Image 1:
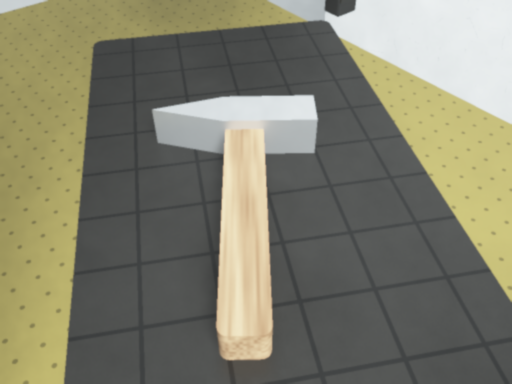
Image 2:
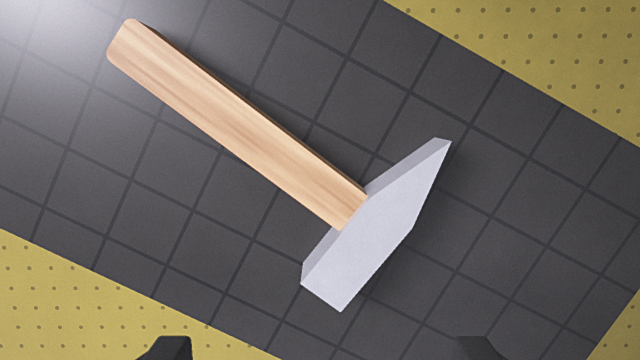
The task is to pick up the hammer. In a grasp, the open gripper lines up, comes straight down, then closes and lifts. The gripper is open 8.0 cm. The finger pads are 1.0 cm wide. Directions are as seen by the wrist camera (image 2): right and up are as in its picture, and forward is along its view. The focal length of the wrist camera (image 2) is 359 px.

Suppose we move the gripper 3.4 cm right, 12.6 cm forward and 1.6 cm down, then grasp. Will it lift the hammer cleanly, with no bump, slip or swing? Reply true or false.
false

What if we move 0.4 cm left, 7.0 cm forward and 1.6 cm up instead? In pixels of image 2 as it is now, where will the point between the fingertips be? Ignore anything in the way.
[313, 255]
